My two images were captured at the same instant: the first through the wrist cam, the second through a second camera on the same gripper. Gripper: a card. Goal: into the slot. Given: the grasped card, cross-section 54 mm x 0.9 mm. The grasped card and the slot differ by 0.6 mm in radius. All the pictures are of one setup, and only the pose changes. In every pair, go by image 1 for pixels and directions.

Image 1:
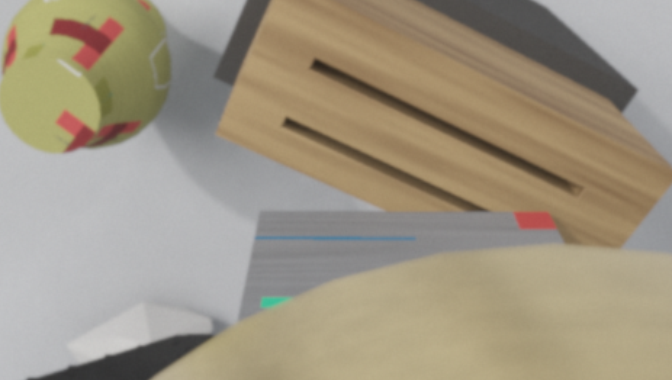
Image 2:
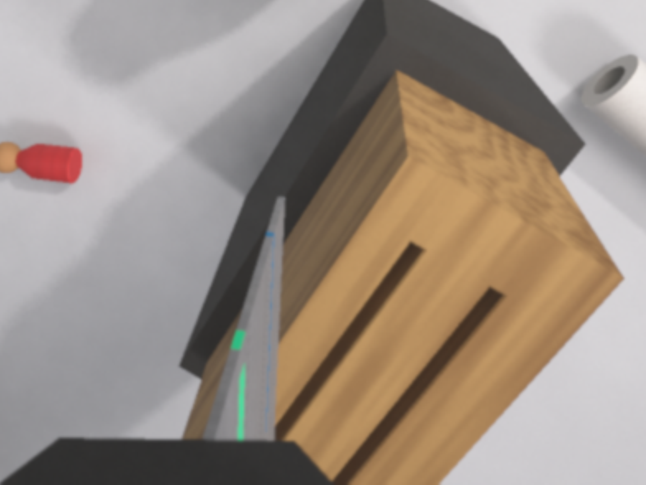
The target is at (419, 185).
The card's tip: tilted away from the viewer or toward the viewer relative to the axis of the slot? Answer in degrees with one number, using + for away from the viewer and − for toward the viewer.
0

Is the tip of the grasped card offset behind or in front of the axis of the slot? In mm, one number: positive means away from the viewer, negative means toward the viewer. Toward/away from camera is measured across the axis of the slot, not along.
4.9
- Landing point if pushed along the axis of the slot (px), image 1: (402, 212)
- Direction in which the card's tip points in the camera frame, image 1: [0.03, -0.49, 0.87]

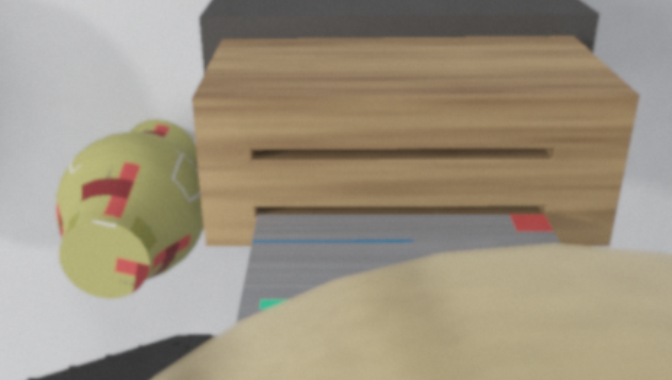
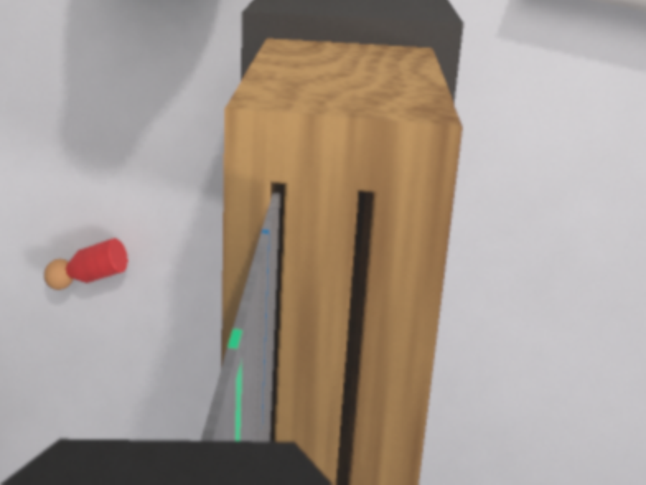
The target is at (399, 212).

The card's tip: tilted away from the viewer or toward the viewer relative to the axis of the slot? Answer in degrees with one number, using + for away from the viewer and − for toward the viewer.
0

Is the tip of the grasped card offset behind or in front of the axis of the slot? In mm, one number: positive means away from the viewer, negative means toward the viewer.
0.0
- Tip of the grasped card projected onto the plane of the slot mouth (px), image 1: (399, 212)
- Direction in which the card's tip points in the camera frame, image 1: [0.02, -0.48, 0.88]

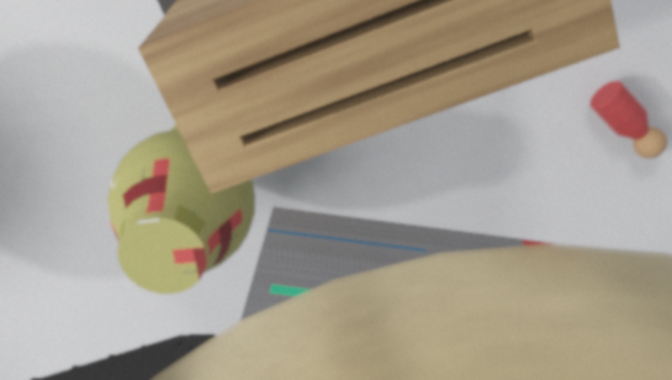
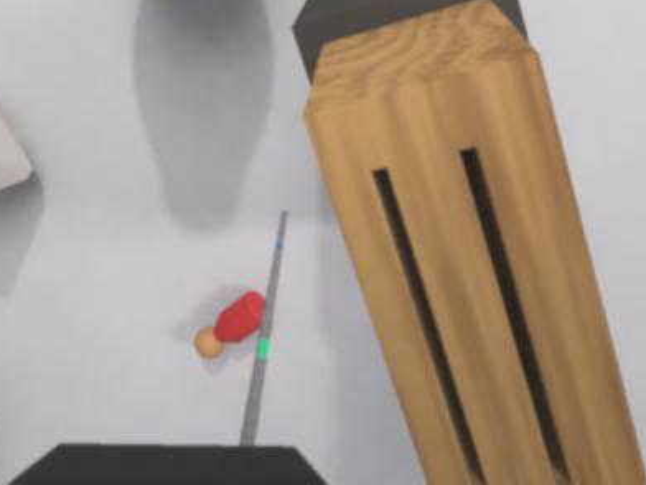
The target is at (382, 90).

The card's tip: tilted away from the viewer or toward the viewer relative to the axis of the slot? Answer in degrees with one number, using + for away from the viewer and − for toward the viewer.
4

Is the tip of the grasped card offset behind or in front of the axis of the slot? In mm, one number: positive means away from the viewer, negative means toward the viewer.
25.8
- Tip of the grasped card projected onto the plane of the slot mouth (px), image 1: (411, 213)
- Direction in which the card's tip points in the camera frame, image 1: [0.07, -0.44, 0.90]

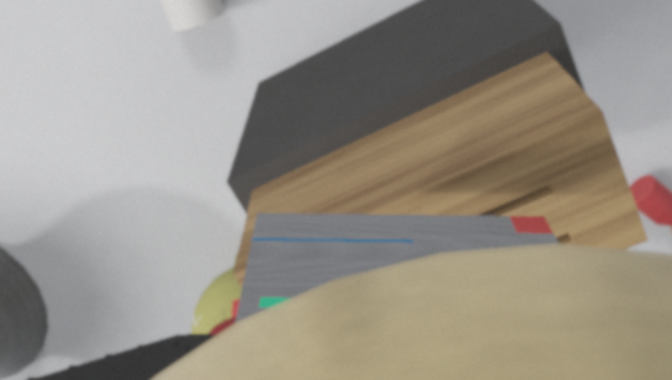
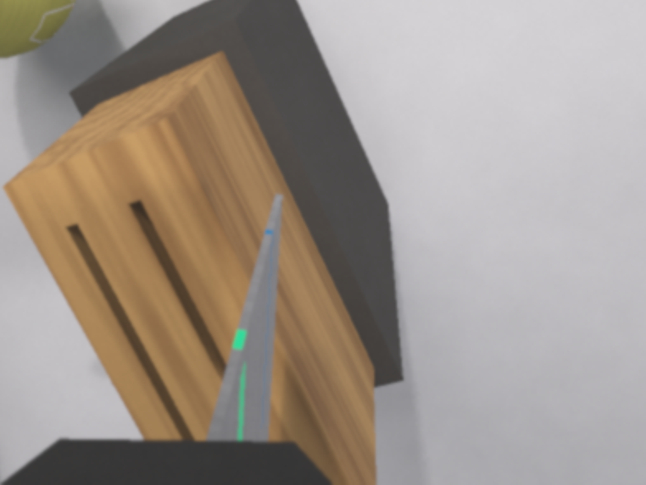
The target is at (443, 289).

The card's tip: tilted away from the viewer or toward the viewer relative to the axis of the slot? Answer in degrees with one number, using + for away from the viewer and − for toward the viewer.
0

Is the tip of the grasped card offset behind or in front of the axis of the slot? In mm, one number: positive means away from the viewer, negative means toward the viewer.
-22.2
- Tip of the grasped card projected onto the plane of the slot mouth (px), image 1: (397, 200)
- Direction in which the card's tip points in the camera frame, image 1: [0.02, -0.48, 0.88]

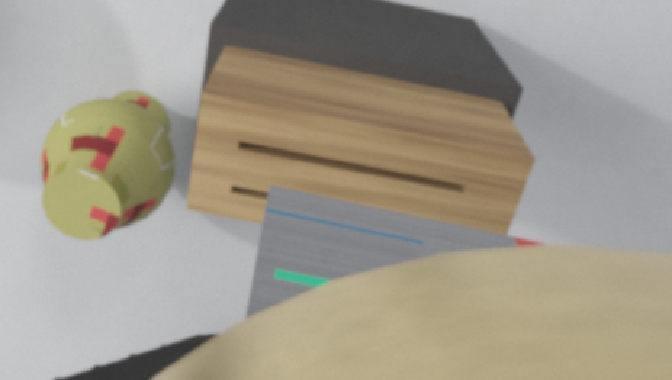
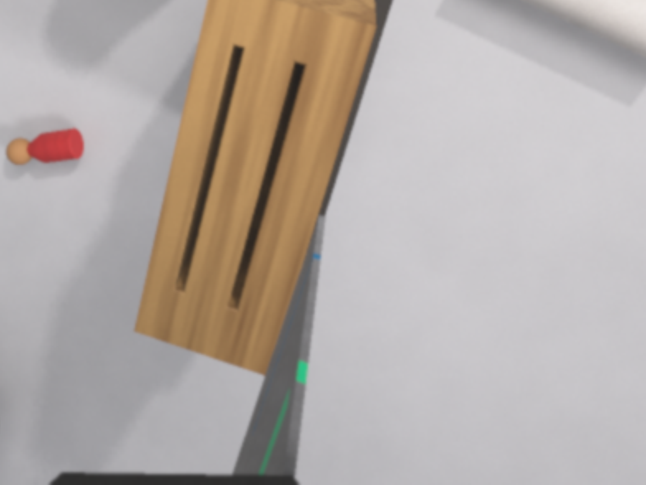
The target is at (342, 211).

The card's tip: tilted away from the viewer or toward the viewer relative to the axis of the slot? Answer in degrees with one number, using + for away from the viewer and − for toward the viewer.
0

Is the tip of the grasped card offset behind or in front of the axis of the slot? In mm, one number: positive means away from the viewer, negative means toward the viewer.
-16.6
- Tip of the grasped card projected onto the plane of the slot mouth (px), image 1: (395, 142)
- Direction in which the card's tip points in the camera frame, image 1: [0.02, -0.48, 0.88]

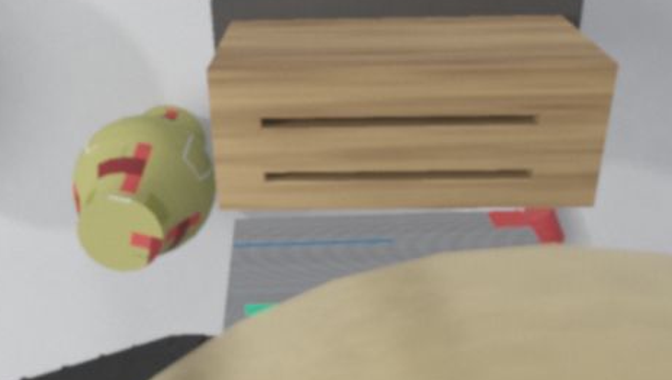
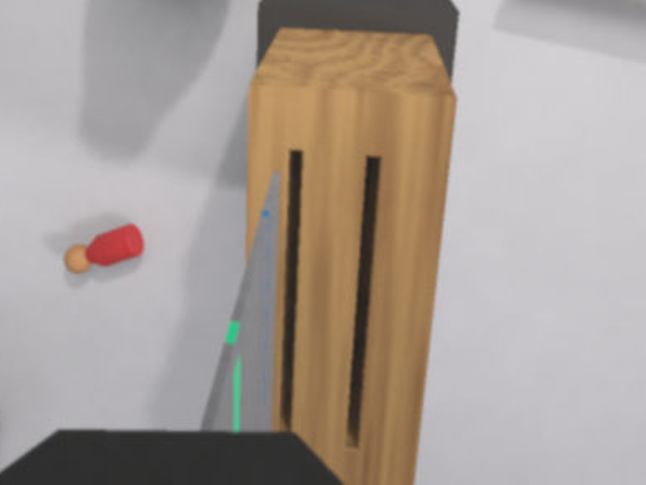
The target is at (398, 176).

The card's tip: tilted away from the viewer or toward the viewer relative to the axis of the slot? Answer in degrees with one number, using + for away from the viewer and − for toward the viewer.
-1

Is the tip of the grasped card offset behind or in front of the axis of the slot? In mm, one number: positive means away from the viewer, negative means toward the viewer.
0.4
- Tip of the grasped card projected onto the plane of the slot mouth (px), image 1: (374, 181)
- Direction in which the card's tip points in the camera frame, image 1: [-0.04, -0.48, 0.88]
